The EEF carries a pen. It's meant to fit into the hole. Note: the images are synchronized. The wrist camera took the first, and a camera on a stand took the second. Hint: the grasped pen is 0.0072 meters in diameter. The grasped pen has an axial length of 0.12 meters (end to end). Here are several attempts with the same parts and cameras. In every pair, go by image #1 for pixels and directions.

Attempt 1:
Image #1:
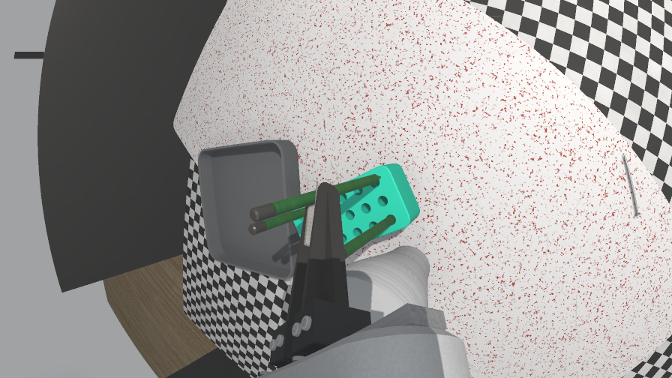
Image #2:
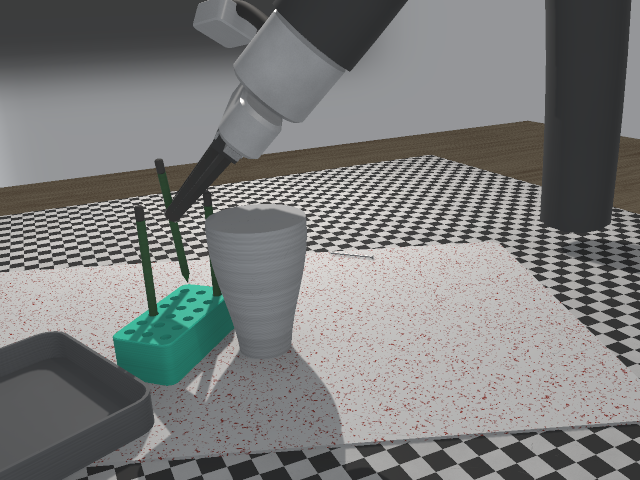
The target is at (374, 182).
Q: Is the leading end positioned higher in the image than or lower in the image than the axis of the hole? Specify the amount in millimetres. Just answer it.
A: higher, 2.8 mm

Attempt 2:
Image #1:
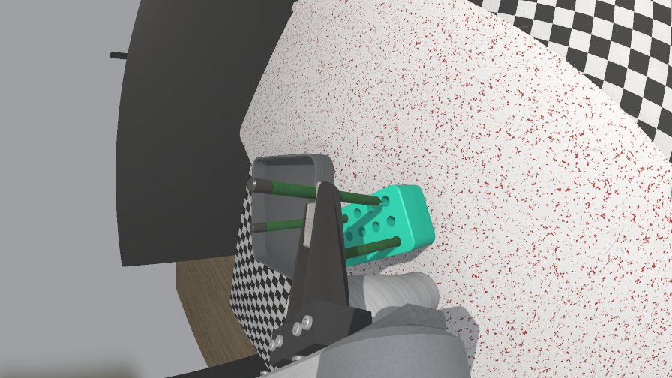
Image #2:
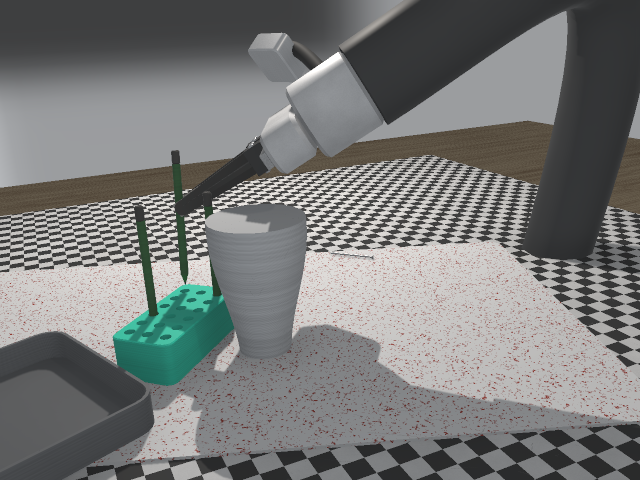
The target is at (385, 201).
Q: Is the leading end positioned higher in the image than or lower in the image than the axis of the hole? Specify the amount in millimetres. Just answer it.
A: lower, 0.2 mm

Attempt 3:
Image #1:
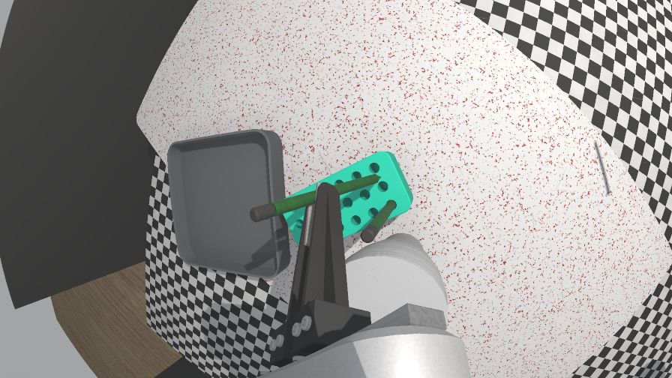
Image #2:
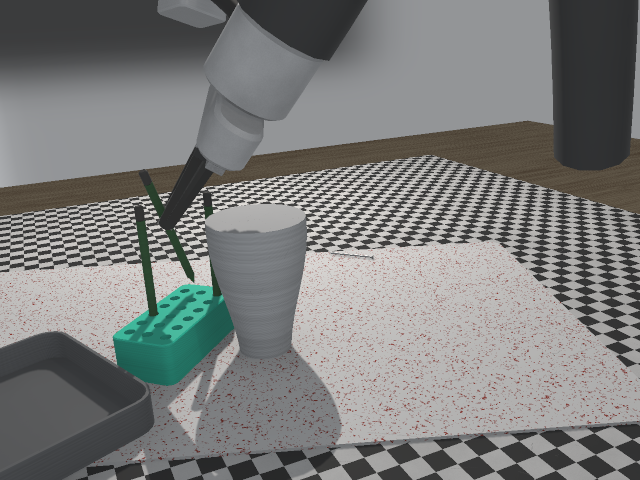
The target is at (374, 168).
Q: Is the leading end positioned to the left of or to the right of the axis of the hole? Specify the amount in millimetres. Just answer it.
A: right, 6.8 mm

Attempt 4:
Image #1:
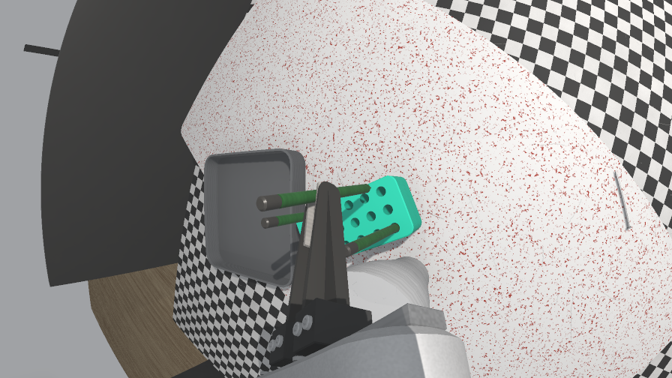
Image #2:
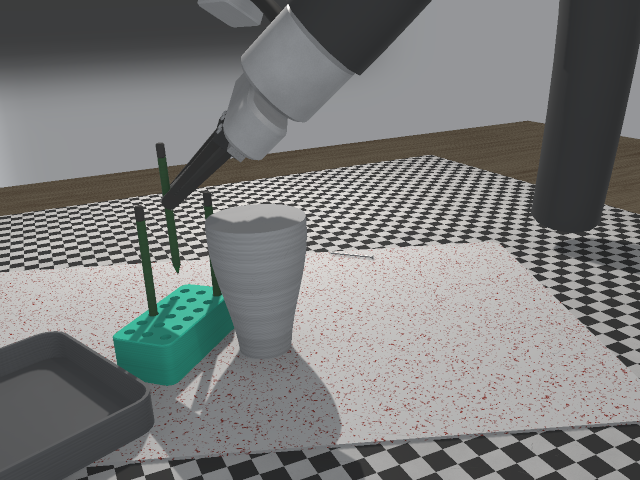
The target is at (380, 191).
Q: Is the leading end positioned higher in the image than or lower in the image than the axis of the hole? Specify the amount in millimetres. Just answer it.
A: higher, 3.5 mm

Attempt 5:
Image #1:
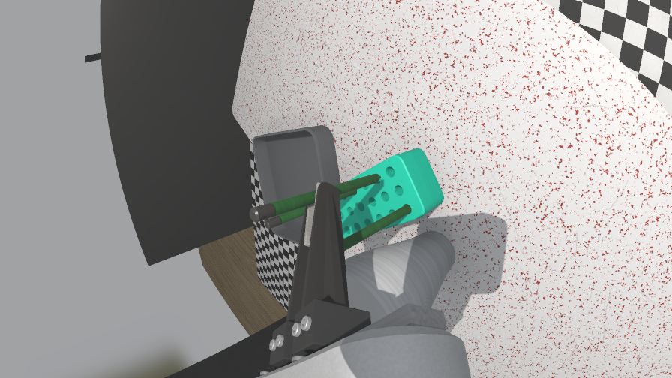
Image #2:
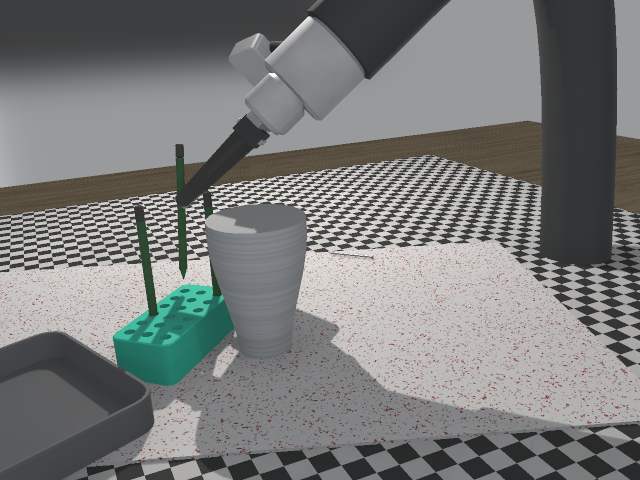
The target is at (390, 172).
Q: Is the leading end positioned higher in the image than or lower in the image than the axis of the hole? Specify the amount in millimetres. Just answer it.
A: lower, 0.9 mm

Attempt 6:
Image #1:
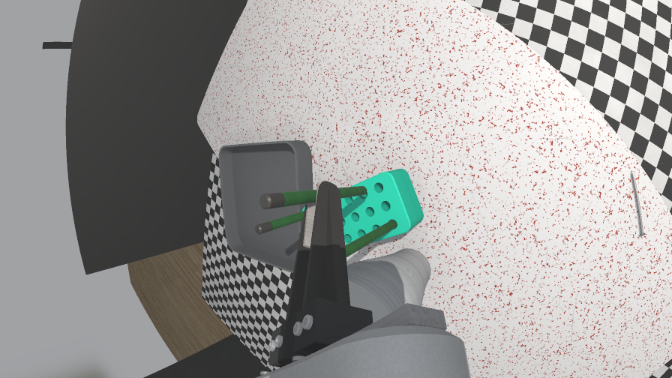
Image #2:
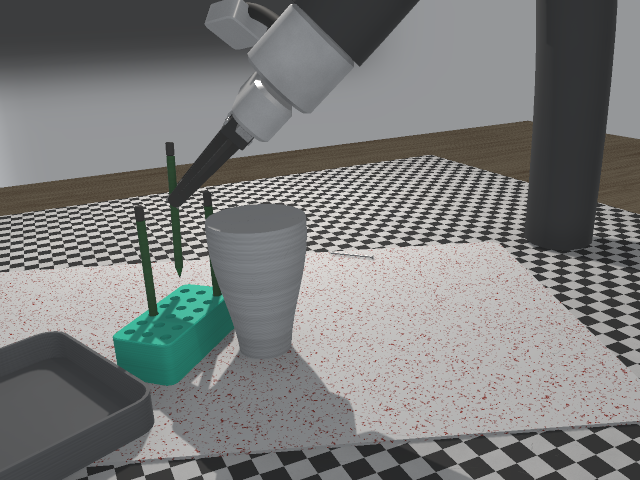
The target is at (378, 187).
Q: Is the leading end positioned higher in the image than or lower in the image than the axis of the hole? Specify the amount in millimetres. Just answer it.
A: higher, 1.0 mm
